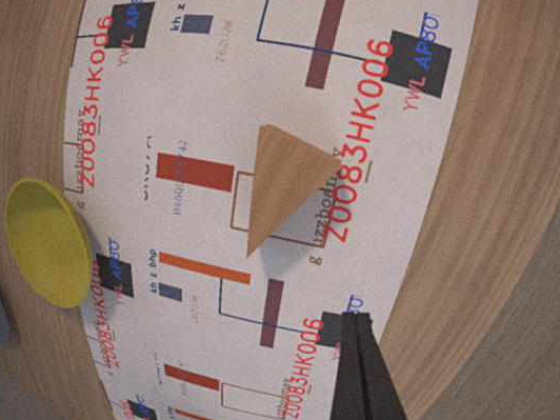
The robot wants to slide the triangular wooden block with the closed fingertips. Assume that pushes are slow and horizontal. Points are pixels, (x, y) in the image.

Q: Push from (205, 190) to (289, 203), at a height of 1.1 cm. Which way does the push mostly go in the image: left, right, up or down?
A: right

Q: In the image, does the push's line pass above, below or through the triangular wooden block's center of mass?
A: Below it

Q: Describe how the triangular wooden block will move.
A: It slides, and turns counterclockwise by about 35° (seen from above).
